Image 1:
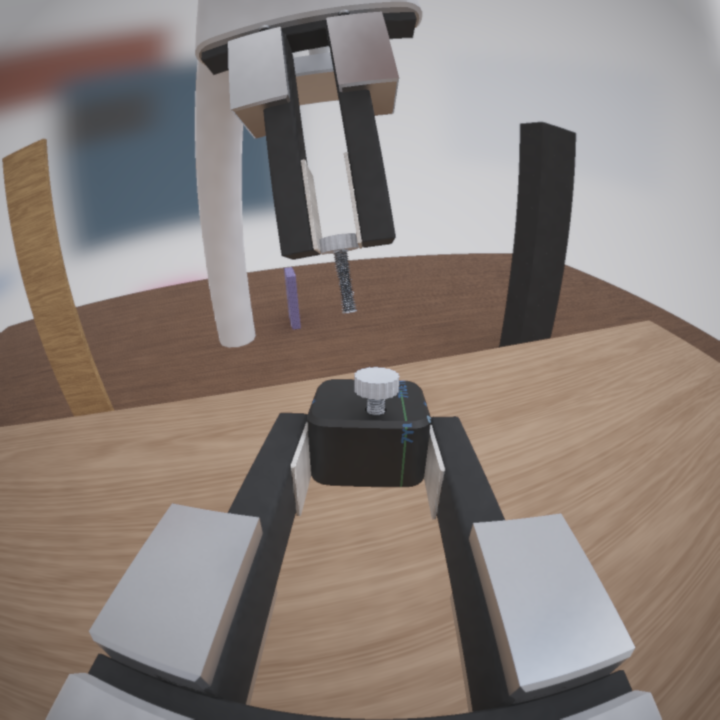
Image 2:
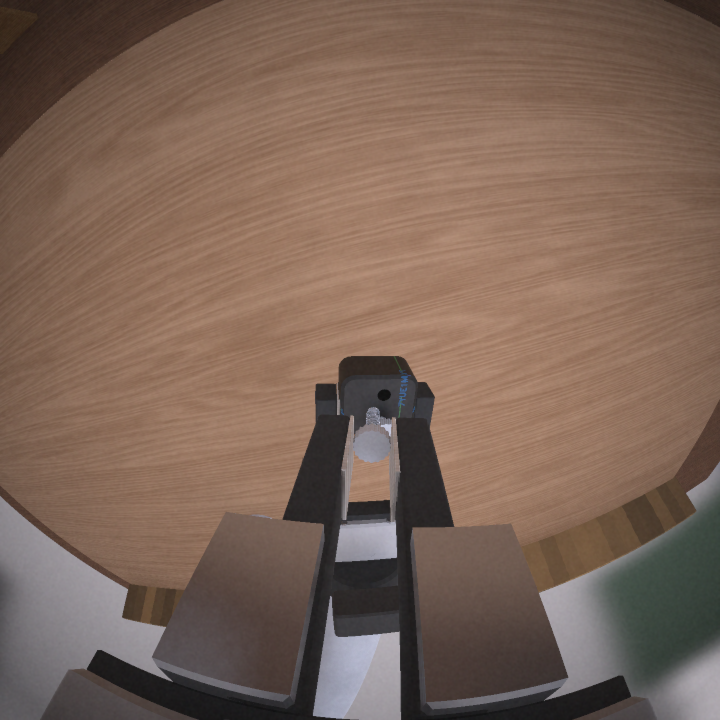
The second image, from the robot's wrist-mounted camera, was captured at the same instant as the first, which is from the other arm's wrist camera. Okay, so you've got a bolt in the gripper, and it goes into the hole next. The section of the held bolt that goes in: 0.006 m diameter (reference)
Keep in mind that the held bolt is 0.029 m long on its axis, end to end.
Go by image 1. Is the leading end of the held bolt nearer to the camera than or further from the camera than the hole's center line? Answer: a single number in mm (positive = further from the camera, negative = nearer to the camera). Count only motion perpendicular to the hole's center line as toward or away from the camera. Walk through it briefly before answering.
Image 1: tip at (349, 312), hole at (375, 389)
Image 2: tip at (373, 412), hole at (384, 395)
Let g be the gap along the axis, d the offset away from image 1's camera, and s the offset to the right in image 1
s ≈ -10.1 mm
In image 1 it looks 28.6 mm out along the axis: 0.92 g + 0.4 d + 0.02 s = 28.6
In image 2 it looks 6.0 mm out along the axis: 0.53 g - 0.8 d + 0.27 s = 6.0
Solving: g = 28.0 mm, d = 7.6 mm
Answer: 7.6
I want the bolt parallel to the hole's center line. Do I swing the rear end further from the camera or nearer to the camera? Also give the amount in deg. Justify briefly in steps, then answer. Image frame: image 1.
If it were straight, the bolt would be seen about 79° from end-on
It's seen about 86° from end-on
Its rear end leans 86 - 79 = 7° further from the camera, so its tip points nearer to the camera
Answer: Nearer, 7°
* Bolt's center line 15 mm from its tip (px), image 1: (343, 272)
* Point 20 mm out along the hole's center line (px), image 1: (376, 338)
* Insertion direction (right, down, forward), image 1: [-0.01, 0.95, 0.32]
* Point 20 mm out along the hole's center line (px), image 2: (391, 415)
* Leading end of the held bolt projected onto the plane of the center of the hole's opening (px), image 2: (365, 383)
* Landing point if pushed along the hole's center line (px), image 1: (349, 381)
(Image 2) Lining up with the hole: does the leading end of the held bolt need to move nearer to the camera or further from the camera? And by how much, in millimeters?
Further, 10.2 mm
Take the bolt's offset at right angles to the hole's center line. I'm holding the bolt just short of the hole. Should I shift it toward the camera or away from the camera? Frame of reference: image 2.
I should shift it away from the camera.
